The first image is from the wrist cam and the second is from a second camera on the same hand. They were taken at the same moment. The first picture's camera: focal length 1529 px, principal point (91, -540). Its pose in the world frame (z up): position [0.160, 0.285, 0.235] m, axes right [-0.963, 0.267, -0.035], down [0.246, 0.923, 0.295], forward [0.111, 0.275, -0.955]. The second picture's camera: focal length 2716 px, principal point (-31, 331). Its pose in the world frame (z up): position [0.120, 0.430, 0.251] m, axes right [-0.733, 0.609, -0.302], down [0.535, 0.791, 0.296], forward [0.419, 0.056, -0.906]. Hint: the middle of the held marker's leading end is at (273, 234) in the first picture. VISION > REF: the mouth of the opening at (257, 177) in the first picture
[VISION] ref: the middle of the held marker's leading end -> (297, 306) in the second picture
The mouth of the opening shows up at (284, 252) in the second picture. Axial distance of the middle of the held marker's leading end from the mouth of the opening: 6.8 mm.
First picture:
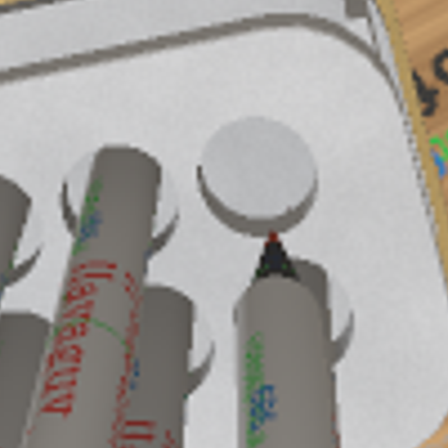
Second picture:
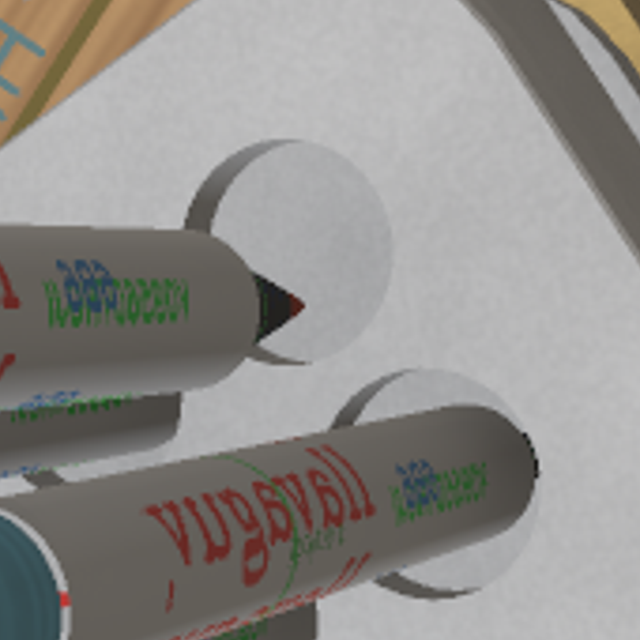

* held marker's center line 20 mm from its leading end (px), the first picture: (277, 309)
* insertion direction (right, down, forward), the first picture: [0.12, 0.00, 0.99]
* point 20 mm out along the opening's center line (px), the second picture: (181, 256)
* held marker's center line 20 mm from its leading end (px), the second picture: (197, 309)
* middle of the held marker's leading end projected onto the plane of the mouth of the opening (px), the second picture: (329, 303)
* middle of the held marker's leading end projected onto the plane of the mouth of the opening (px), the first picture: (272, 211)
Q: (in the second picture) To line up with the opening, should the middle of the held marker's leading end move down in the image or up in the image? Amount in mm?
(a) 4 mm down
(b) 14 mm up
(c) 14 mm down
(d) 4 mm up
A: d
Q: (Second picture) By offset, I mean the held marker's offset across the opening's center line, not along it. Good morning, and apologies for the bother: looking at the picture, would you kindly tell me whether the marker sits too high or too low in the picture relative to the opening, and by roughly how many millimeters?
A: Too low, by 4 mm
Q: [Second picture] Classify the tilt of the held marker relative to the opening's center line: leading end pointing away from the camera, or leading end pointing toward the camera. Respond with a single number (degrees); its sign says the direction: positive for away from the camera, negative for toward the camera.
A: +1
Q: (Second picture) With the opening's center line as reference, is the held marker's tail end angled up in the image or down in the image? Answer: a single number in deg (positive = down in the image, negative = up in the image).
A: -1
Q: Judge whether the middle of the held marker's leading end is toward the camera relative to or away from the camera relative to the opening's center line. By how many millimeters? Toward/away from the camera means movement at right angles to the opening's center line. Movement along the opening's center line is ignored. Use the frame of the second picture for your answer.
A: 3 mm toward
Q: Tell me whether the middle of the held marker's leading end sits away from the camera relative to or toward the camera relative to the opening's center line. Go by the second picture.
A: toward
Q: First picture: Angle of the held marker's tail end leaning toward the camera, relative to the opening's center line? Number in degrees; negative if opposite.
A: +1
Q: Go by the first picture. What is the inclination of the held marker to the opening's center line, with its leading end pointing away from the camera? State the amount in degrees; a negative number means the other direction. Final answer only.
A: +1
